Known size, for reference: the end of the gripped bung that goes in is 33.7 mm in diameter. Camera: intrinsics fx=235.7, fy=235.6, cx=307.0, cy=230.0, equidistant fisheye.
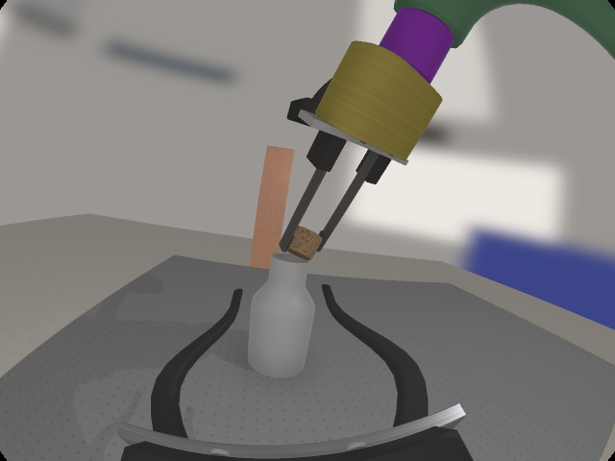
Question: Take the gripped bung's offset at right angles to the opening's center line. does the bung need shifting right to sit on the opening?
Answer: no
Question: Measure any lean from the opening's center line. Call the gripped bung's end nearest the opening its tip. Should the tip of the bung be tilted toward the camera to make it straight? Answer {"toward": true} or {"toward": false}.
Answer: {"toward": false}
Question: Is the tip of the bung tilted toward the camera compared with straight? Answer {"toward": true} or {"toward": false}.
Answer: {"toward": true}
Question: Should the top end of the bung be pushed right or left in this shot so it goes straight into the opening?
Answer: Left.
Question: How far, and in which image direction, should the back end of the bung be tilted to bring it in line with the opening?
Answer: 16° to the left
